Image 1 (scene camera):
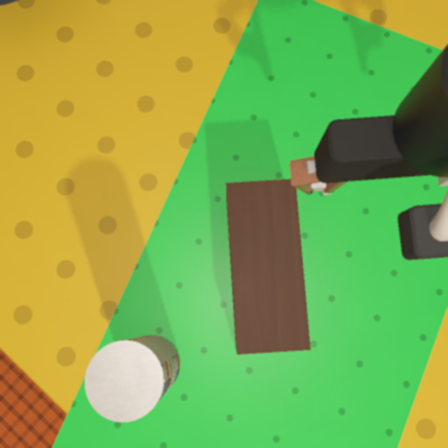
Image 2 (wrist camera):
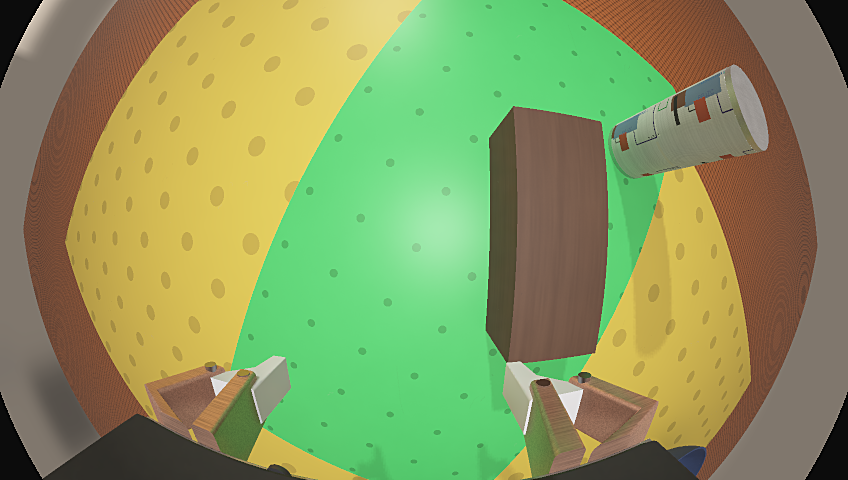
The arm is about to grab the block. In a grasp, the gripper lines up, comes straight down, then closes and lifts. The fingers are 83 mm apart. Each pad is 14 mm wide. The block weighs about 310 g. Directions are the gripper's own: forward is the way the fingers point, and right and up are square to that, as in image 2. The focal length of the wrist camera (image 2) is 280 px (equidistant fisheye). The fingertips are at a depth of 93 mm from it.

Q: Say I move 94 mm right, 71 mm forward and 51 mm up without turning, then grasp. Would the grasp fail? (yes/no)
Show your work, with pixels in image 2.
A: Open fingertips: [492, 238] and [605, 238]
Their height above the table: 37 mm
Way in: clear.
The fingers overlap it by 22 mm from their tips.
Width at the pads: 60 mm
Once gripped, the pads press on it head-on.
Weight: about 310 g
Center of mass: [544, 236], 3 mm horizontally from the middle of where it's gripped
The pads can hold that.
Answer: no

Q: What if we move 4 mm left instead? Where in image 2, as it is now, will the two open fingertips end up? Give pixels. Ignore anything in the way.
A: [280, 372] and [494, 380]

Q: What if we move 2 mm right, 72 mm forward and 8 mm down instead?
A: [340, 331] and [473, 333]
